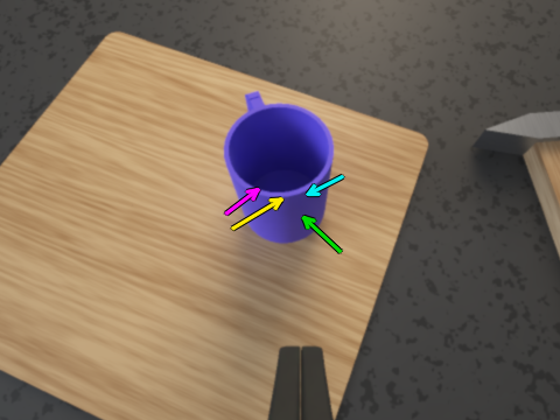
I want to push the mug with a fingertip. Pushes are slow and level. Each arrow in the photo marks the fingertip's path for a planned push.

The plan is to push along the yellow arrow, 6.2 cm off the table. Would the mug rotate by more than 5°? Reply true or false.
true
